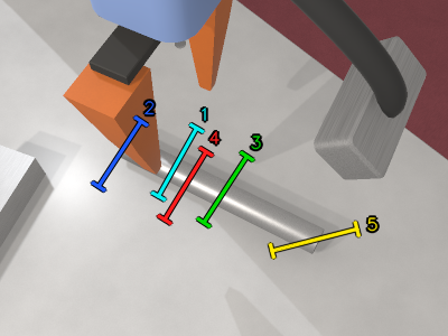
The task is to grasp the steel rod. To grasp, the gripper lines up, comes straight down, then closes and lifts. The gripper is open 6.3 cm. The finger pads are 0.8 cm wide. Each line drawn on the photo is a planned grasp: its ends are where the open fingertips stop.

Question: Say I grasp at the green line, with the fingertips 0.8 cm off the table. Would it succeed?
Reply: Yes.
